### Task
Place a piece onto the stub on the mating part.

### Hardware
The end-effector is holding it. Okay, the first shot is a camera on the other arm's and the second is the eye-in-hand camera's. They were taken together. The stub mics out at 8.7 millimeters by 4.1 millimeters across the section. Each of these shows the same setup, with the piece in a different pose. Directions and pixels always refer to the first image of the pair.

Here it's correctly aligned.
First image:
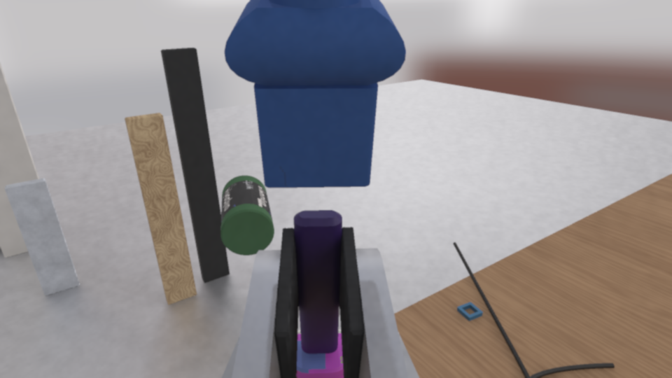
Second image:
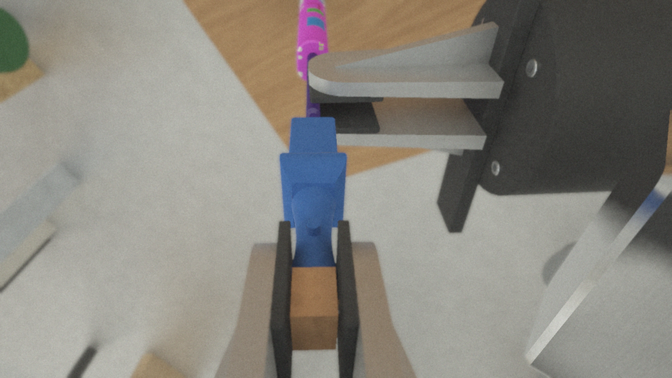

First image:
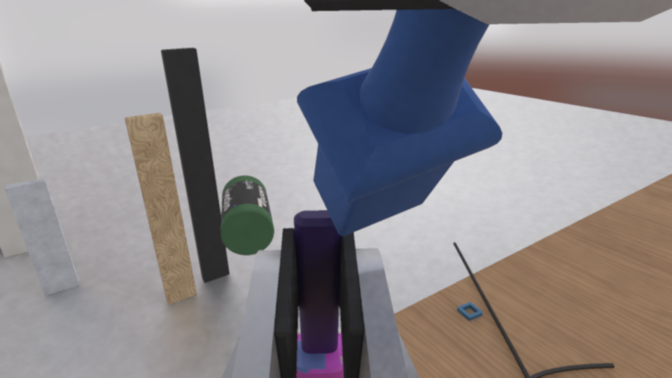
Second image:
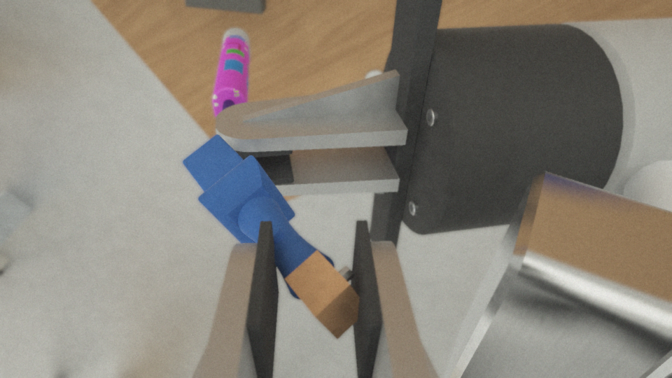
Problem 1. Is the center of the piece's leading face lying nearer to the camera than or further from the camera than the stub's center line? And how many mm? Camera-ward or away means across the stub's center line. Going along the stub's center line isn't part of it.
0 mm
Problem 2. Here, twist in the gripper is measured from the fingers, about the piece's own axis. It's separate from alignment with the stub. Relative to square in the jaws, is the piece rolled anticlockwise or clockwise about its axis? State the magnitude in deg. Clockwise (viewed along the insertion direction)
26° anticlockwise
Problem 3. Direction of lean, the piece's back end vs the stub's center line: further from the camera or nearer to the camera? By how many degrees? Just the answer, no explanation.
27° nearer
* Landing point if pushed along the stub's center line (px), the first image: (366, 214)

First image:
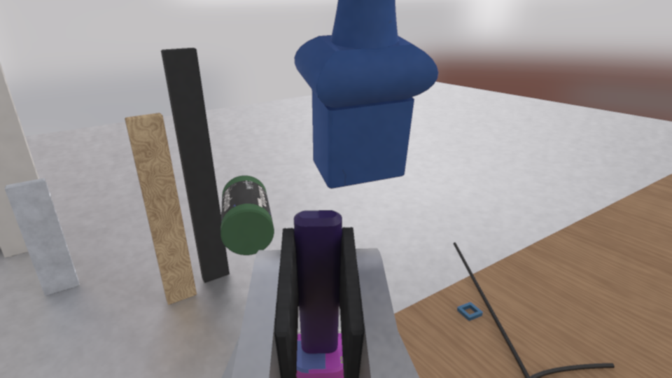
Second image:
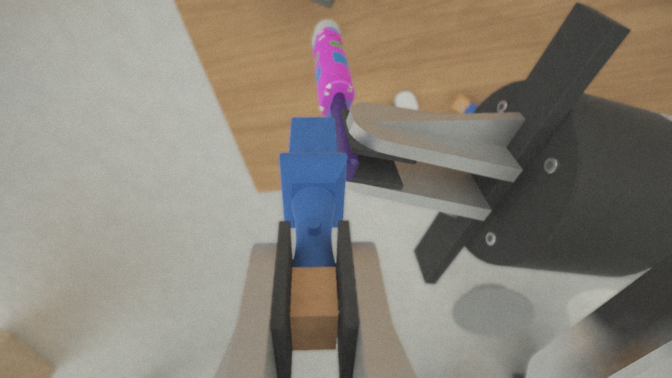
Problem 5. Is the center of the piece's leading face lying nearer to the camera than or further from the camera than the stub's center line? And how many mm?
14 mm further
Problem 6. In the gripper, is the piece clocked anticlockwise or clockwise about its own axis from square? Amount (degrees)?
0°
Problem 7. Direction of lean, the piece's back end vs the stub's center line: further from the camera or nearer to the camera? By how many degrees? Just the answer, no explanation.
2° further
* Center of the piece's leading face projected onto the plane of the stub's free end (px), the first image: (357, 170)

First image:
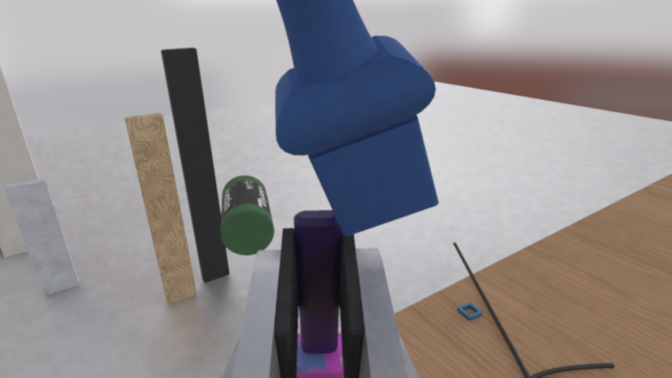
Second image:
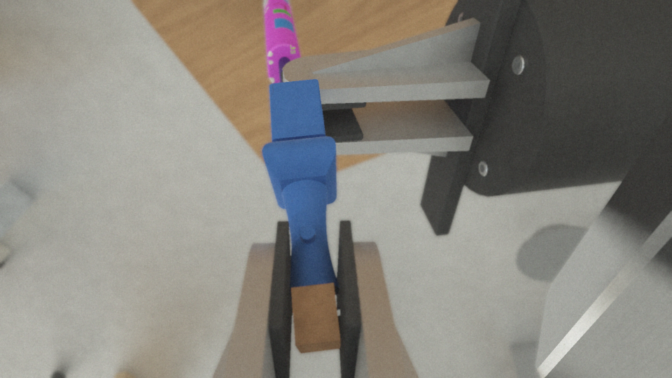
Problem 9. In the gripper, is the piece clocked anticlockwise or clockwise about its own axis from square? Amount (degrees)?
3° anticlockwise
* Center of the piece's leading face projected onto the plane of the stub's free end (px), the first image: (382, 217)

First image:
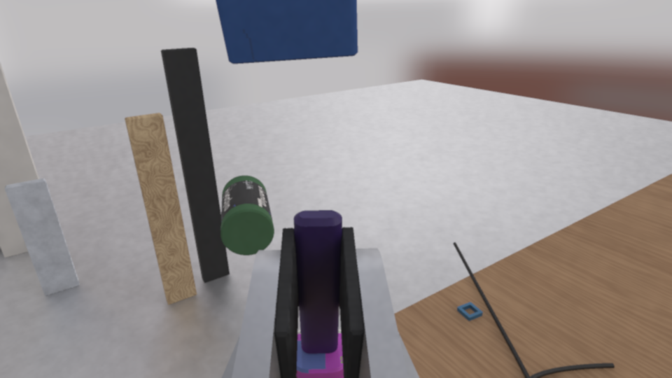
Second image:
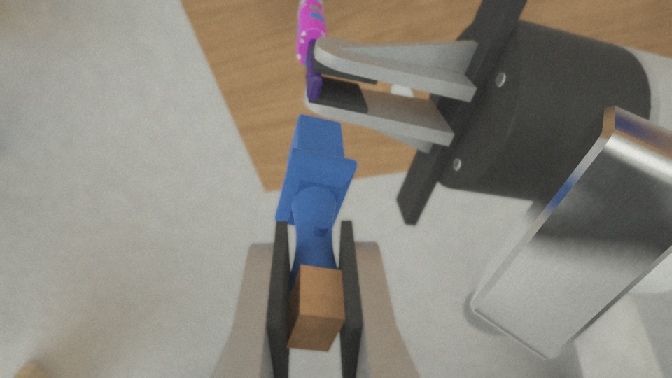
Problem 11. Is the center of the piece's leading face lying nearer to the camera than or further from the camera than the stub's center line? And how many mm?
0 mm
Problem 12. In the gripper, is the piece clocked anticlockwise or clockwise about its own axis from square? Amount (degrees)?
14° clockwise
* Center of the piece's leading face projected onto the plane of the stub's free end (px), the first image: (302, 213)
